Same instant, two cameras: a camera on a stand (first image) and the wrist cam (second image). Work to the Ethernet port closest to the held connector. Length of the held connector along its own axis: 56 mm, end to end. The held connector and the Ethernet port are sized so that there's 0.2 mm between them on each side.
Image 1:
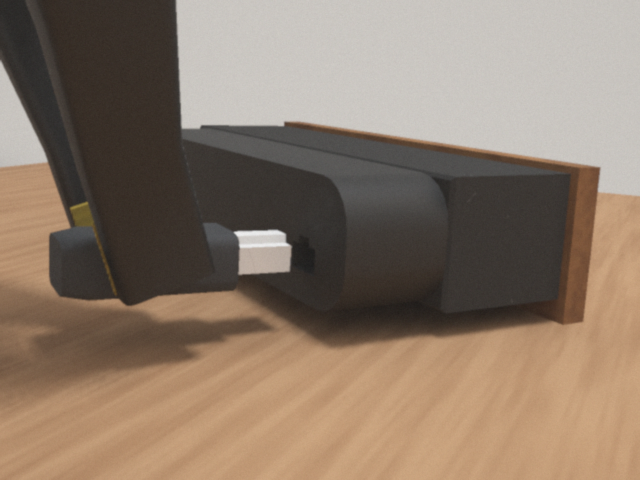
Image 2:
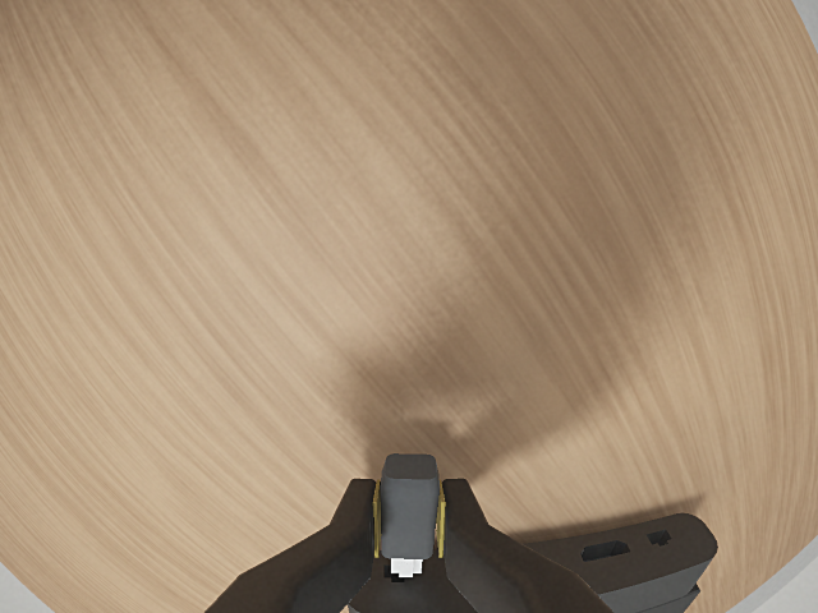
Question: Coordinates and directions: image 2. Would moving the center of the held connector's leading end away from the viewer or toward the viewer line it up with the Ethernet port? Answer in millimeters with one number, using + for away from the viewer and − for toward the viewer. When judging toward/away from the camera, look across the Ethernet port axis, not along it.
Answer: +1.0
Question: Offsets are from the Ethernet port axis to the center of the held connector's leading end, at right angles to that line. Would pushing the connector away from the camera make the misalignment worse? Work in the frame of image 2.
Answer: No
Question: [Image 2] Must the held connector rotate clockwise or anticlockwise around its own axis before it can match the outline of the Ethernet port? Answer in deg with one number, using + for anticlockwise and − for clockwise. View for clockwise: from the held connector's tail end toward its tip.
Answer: 0
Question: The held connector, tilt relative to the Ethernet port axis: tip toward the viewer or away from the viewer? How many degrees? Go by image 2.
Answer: away, 1°
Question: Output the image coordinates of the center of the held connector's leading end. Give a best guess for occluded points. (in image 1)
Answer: (281, 253)
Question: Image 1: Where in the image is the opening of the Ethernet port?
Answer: (303, 258)
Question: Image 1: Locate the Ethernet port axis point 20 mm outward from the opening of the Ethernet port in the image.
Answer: (230, 263)
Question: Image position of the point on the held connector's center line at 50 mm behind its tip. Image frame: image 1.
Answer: (81, 262)
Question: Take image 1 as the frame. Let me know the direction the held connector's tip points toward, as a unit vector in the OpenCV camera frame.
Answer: [0.89, -0.04, 0.46]
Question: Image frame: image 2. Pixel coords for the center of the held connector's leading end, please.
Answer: (405, 566)
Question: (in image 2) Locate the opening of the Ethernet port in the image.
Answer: (398, 571)
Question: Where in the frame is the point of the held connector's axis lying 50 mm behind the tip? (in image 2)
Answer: (410, 479)
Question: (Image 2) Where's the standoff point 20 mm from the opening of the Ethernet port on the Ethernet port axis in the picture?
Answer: (397, 542)
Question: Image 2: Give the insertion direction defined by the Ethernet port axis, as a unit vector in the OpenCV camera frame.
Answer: [0.00, 0.96, 0.29]
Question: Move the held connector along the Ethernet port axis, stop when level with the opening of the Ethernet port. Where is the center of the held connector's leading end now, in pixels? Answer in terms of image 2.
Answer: (406, 573)
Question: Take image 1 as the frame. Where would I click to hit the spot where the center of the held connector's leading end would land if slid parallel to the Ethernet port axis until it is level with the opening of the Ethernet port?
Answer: (297, 252)
